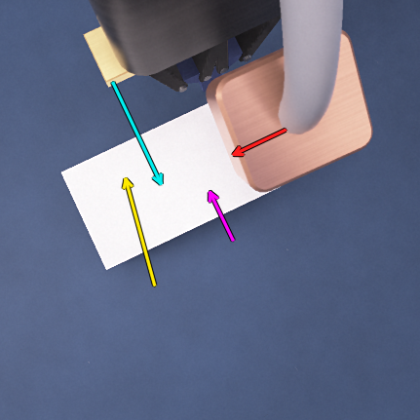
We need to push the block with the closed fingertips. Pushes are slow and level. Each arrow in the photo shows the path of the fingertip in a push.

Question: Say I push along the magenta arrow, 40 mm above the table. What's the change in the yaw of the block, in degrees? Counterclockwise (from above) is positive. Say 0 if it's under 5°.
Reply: 10
